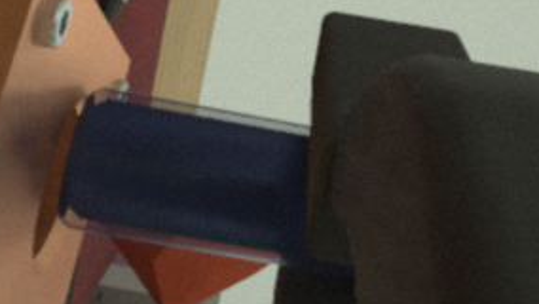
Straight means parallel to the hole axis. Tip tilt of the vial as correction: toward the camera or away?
As correction, the tip should be tilted 2.7° away from the camera.
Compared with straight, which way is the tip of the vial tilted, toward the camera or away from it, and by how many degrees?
Toward the camera, 2.7°
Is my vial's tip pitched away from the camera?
No.
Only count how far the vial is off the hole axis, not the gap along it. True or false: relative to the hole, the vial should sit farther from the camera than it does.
True
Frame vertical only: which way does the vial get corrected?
Toward the bottom
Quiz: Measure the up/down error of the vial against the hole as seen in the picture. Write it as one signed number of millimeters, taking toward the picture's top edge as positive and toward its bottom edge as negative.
+2.9 mm
